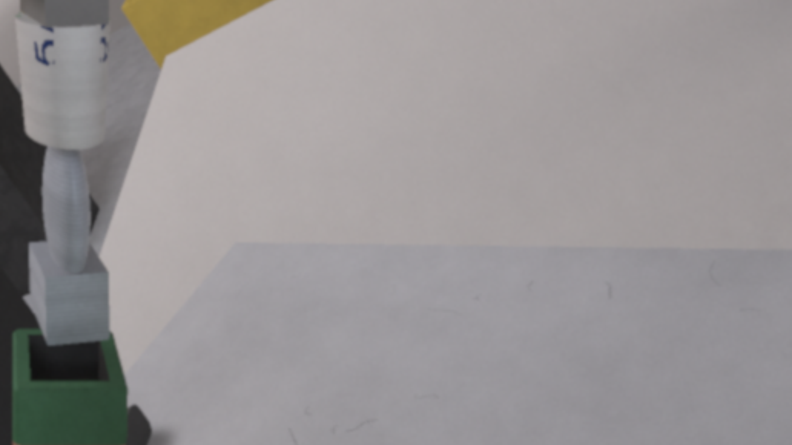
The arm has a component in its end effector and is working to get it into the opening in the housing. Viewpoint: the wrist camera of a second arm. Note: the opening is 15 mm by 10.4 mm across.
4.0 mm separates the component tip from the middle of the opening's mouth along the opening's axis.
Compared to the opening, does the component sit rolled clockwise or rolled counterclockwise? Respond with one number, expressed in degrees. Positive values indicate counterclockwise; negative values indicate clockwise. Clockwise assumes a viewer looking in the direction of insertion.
8

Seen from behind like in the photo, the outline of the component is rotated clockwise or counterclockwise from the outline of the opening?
counterclockwise

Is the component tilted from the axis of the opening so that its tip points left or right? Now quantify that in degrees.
2° right

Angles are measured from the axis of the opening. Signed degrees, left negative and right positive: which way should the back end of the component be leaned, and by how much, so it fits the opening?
+2°

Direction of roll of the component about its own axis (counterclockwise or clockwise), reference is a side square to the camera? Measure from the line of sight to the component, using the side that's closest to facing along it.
Counterclockwise

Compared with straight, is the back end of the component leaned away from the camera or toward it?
Toward the camera

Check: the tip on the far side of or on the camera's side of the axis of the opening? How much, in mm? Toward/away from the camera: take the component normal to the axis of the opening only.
2.2 mm to the far side

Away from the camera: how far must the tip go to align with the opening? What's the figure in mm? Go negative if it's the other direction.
-2.2
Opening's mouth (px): (66,356)
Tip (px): (68,322)
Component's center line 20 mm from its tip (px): (65,184)
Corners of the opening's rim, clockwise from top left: (27,334), (99,334), (110,381), (30,381)
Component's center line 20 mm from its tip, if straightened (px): (69,182)
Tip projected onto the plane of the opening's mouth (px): (68,349)
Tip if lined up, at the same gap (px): (66,328)
